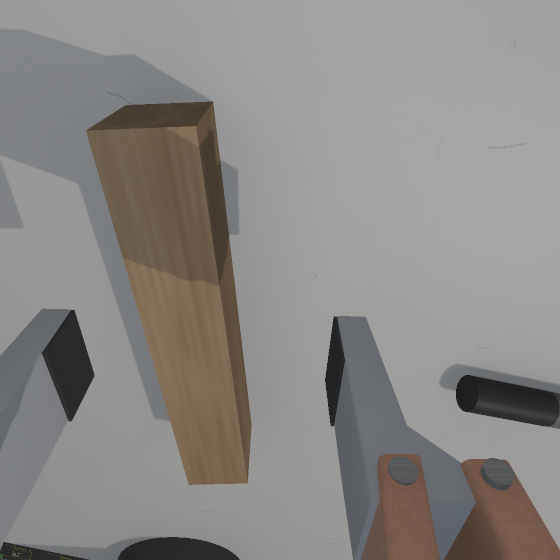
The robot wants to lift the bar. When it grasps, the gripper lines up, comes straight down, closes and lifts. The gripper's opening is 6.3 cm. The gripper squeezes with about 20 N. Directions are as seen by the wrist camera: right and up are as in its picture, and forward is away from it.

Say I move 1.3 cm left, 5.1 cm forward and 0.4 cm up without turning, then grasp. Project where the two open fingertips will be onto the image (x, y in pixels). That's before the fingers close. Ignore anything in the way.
[115, 313] and [280, 317]

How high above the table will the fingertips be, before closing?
0.9 cm

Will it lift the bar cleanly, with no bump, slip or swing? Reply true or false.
true
